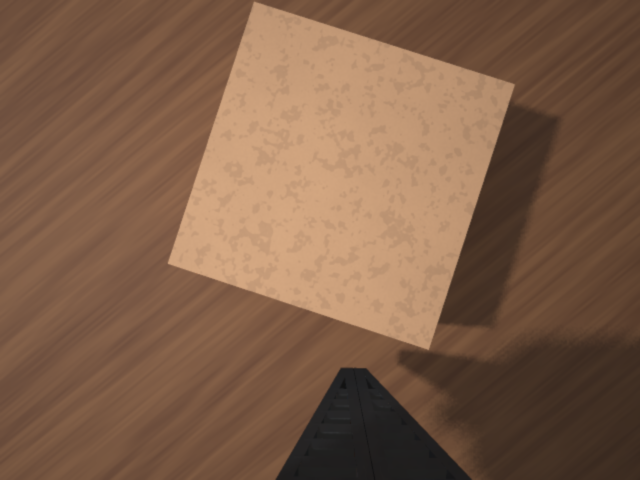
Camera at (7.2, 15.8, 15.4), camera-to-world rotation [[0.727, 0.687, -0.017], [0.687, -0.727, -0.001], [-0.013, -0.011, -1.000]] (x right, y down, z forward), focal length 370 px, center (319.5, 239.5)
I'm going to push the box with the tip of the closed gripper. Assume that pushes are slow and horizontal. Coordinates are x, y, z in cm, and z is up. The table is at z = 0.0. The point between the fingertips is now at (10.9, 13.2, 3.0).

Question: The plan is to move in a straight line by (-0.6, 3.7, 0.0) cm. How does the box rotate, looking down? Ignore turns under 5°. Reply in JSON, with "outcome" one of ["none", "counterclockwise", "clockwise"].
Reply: {"outcome": "counterclockwise"}
